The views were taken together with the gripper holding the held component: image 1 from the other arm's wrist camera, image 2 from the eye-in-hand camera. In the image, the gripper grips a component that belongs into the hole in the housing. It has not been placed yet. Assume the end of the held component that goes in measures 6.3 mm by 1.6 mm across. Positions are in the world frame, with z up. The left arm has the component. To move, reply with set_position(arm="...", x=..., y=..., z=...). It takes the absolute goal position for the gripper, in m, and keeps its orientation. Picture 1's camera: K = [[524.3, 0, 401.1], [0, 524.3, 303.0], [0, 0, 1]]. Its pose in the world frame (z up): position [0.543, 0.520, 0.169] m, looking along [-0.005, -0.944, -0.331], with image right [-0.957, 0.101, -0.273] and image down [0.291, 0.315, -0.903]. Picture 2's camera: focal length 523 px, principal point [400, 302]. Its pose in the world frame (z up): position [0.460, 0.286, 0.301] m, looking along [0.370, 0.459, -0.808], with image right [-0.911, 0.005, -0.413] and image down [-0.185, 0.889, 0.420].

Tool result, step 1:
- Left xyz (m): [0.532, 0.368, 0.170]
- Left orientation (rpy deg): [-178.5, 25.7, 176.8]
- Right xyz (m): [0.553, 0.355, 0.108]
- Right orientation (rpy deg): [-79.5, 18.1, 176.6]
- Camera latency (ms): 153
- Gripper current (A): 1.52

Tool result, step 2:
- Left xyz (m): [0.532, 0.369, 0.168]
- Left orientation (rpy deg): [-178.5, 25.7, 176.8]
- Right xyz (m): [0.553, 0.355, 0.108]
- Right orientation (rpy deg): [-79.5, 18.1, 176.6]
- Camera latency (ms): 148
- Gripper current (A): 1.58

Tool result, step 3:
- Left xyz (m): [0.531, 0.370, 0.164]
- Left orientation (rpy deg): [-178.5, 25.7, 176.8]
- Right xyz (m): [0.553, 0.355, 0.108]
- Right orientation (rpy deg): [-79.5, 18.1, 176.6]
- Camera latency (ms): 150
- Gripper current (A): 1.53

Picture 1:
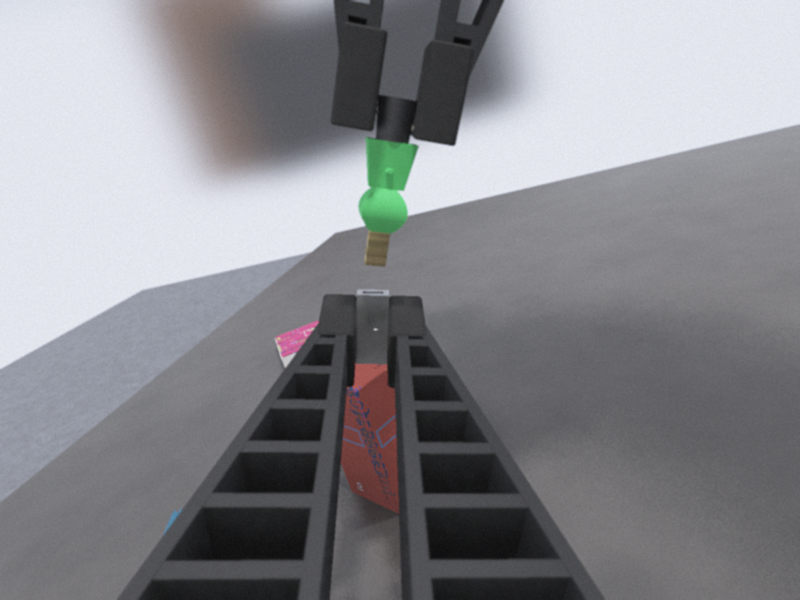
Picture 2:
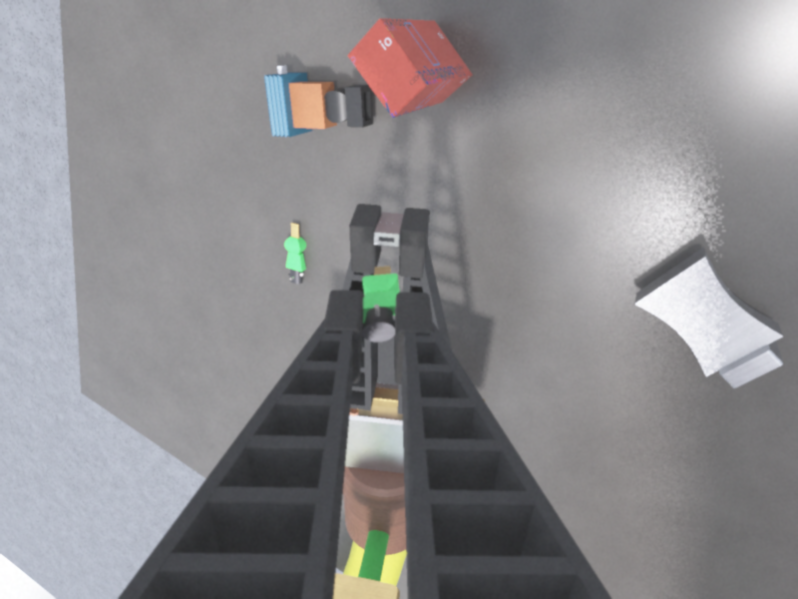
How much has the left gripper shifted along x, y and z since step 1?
[-0.001, 0.002, -0.006]
